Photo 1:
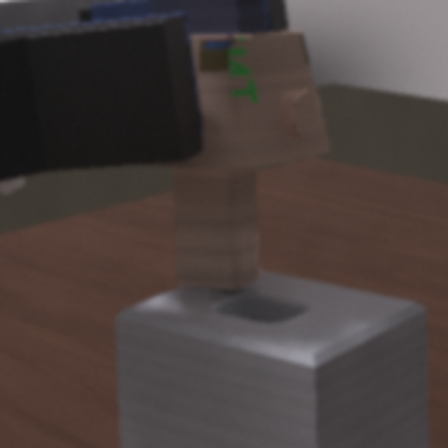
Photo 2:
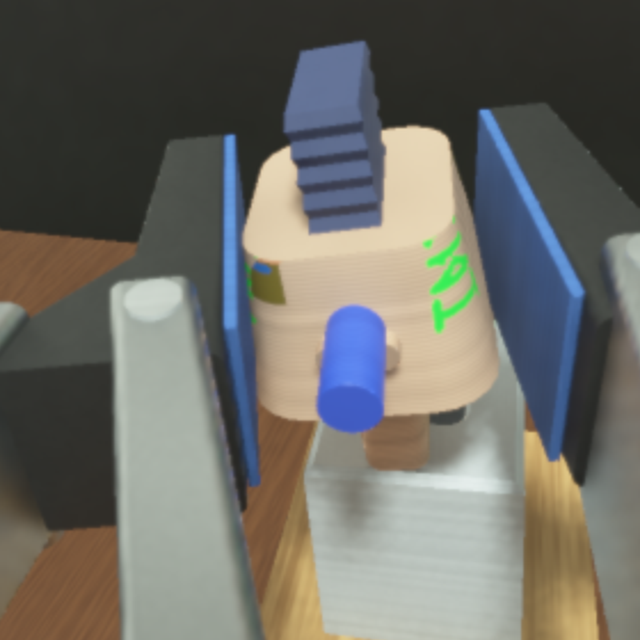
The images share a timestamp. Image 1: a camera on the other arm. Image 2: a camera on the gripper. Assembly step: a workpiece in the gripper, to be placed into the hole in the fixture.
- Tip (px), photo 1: (218, 282)
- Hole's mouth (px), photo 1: (259, 307)
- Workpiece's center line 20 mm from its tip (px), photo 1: (213, 149)
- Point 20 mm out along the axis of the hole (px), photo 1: (256, 171)
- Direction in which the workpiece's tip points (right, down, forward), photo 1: [0.04, 1.00, 0.00]
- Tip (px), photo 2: (399, 436)
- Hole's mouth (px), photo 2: (433, 390)
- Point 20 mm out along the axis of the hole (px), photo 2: (429, 265)
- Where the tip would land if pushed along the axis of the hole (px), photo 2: (399, 442)
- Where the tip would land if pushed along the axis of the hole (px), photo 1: (218, 288)
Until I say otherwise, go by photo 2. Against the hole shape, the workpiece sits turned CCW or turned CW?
CCW
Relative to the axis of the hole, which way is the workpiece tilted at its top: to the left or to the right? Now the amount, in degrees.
5.4° left
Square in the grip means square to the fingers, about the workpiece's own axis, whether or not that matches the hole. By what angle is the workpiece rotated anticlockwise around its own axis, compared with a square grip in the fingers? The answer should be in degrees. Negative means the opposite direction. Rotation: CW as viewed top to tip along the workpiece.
-9.5
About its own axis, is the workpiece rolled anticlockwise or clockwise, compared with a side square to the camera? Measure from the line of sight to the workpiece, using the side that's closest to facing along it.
Clockwise
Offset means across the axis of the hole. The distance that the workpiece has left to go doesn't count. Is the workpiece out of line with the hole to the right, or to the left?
left
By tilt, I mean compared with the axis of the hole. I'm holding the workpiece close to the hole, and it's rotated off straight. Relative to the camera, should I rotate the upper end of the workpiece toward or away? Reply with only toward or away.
away
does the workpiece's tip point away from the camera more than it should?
yes
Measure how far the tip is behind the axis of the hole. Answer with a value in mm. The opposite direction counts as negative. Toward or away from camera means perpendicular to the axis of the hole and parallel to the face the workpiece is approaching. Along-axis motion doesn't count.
-10.3
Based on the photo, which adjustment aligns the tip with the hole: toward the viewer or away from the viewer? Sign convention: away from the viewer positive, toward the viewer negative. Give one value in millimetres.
10.3
